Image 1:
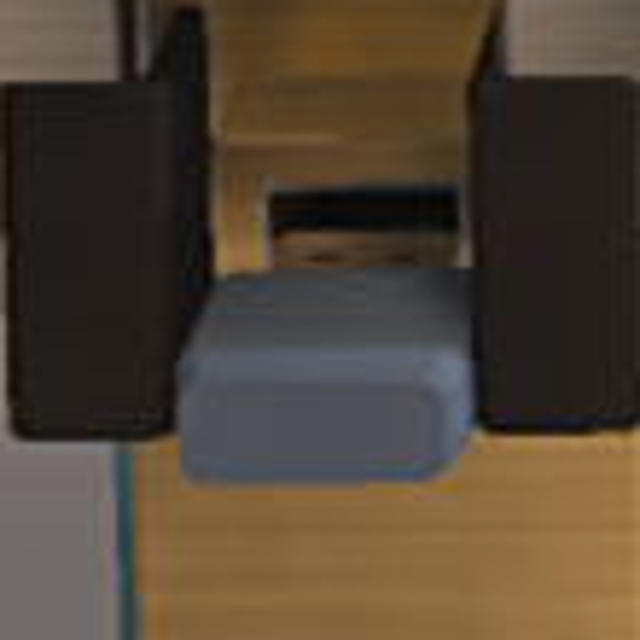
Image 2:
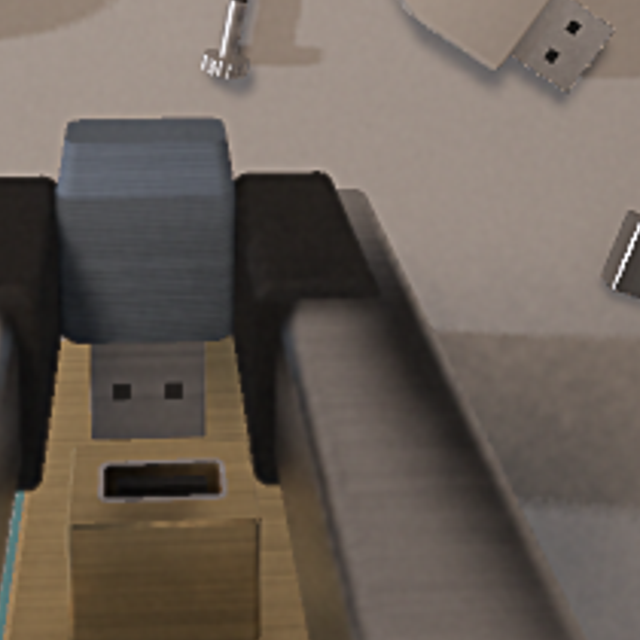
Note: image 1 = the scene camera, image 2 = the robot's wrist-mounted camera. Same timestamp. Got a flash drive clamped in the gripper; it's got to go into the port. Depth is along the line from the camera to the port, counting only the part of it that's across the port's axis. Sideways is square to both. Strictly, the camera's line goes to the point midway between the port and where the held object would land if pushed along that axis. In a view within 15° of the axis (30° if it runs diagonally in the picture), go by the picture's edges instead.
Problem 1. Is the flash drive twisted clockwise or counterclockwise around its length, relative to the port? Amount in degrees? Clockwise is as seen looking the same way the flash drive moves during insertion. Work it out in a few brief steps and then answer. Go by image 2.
Across its tip, its midline runs from x=92, y=428 to x=204, y=425
Matched to the port, that would run from x=92, y=428 to x=204, y=425
So it's rolled about 0°
=> 0 deg
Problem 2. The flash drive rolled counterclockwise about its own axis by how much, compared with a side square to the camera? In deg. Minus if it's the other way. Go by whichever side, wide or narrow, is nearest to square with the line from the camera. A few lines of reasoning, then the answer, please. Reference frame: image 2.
Across its tip, its midline runs from x=92, y=428 to x=204, y=425
Square to the camera, that would run from x=92, y=428 to x=204, y=425
So it's rolled about 0°
=> 0
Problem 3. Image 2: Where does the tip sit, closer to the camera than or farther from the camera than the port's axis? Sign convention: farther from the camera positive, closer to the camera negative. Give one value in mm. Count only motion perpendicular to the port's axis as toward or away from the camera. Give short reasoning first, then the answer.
Image 2: tip at x=148, y=426, port at x=162, y=480
Image 1: tip at x=376, y=264, port at x=364, y=226
Let g be the gap along the axis, d the offset away from image 2's camera, and s the offset to the right in image 2
s ≈ -1.5 mm
In image 2 it looks 5.1 mm out along the axis: 0.78 g + 0.62 d = 5.1
In image 1 it looks 2.0 mm out along the axis: 0.32 g + 0.88 d + 0.34 s = 2.0
Solving: g = 6.0 mm, d = 0.7 mm
=> 0.7
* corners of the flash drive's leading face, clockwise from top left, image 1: x=283, y=232, x=467, y=230, x=469, y=295, x=285, y=298
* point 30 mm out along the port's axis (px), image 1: x=307, y=372
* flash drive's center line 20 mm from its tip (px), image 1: x=339, y=362
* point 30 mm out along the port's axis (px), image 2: x=160, y=219
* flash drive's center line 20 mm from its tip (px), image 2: x=146, y=253
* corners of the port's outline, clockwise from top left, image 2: x=104, y=465, x=219, y=462, x=222, y=495, x=103, y=499
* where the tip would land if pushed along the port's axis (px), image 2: x=148, y=475
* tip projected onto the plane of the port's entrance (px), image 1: x=386, y=236
